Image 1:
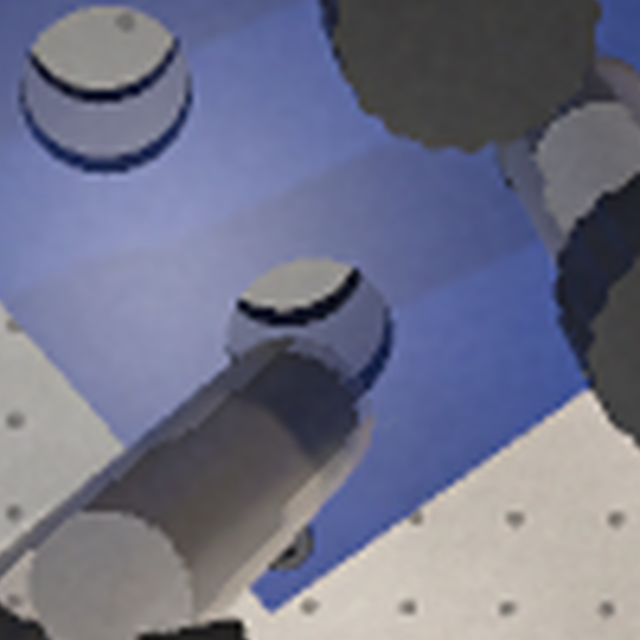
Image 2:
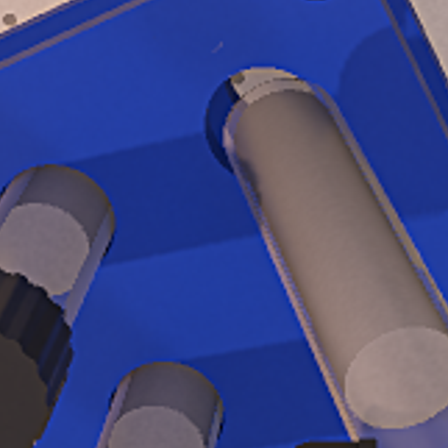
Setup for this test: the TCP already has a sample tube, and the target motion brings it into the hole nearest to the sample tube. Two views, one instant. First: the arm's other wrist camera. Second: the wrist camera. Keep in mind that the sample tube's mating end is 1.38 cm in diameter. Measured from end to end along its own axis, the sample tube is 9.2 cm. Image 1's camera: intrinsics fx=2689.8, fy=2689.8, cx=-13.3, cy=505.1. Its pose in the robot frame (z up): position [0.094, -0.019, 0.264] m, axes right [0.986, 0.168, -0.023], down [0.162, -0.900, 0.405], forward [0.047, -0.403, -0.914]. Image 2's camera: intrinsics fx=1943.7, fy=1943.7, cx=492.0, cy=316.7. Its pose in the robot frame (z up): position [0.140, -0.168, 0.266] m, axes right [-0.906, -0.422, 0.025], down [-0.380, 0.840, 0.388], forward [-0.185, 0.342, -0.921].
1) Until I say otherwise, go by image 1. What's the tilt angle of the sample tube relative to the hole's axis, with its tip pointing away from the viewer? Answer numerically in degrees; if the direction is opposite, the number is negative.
12

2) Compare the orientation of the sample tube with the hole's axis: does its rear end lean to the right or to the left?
Left

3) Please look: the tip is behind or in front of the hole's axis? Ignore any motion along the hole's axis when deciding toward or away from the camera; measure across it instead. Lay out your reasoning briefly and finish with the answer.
Image 1: tip at (296, 413), hole at (310, 337)
Image 2: tip at (280, 128), hole at (265, 126)
Let g be the gap along the axis, d the offset away from image 1's camera, and s the offset to the right in image 1
s ≈ -2.7 mm
In image 1 it looks 6.0 mm out along the axis: 0.36 g + 0.93 d + 0.01 s = 6.0
In image 2 it looks -0.3 mm out along the axis: 0.31 g - 0.91 d + 0.28 s = -0.3
Solving: g = 9.6 mm, d = 2.8 mm
Answer: Behind

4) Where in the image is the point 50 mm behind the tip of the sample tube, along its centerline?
(113, 589)

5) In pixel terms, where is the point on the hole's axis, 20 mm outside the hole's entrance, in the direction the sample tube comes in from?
(331, 423)

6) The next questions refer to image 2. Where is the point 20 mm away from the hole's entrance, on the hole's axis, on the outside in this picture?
(250, 180)

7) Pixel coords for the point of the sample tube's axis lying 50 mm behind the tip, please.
(402, 373)

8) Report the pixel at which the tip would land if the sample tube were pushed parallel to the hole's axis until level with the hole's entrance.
(286, 104)

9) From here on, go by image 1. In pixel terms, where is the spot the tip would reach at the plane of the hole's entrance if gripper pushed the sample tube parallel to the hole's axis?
(287, 373)

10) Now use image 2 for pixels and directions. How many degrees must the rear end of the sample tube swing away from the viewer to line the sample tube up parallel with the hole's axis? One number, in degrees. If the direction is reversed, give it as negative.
-6

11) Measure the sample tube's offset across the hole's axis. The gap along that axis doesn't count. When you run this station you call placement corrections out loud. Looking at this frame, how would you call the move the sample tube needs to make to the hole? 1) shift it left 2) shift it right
1

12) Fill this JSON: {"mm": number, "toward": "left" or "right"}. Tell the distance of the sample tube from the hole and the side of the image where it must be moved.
{"mm": 1.8, "toward": "left"}
